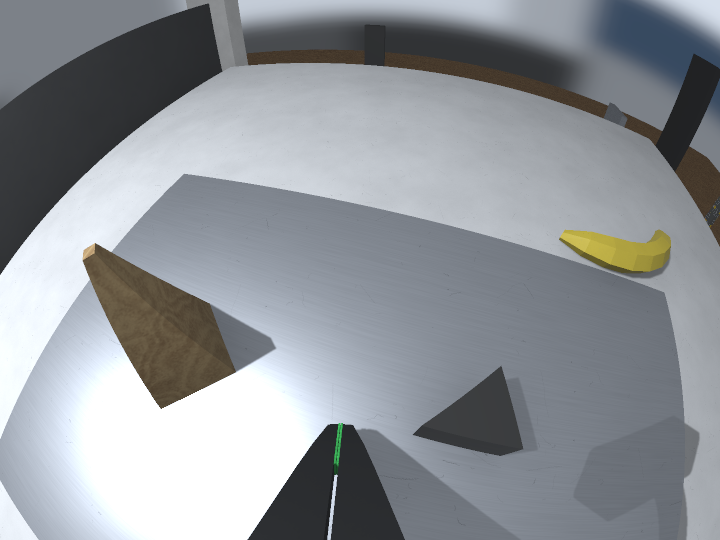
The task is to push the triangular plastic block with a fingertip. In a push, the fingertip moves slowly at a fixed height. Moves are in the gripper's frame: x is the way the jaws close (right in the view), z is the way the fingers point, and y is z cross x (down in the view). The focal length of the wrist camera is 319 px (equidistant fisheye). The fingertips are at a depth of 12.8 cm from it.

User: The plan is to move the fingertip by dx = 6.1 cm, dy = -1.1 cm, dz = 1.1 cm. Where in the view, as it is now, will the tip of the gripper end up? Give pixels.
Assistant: [472, 392]

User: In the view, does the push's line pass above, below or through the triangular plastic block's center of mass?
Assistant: Above it

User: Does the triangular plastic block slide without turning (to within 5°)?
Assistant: No

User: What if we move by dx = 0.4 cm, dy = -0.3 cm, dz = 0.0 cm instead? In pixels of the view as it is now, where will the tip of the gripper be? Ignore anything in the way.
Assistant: [350, 424]
